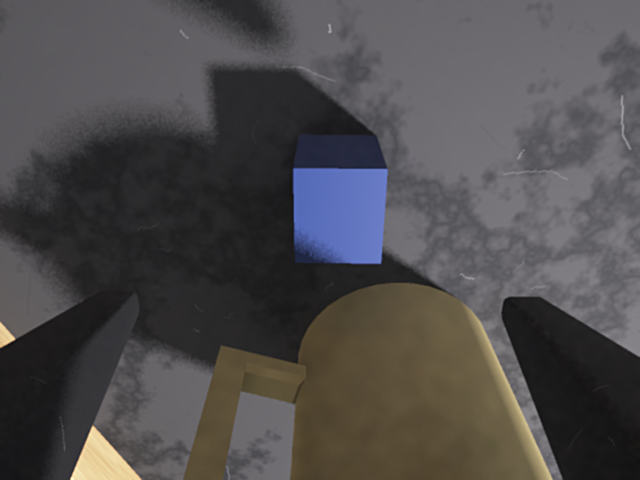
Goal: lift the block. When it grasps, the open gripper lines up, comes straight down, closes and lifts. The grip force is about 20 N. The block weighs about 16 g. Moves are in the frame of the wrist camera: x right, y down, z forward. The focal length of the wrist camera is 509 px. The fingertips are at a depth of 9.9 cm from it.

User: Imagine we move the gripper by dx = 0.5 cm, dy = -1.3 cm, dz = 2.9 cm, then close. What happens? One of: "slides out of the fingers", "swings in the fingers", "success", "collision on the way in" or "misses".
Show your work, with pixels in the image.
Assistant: Open fingertips: (197, 234) and (480, 238)
Their height above the table: 3.3 cm
Way in: clear.
Between the pads: nothing. They close 0.3 cm short of it.
Answer: misses

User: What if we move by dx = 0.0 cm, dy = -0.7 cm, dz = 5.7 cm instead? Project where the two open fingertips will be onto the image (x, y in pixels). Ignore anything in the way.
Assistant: (204, 255) and (435, 259)

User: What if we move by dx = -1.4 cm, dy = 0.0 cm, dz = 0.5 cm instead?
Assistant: (81, 298) and (427, 303)
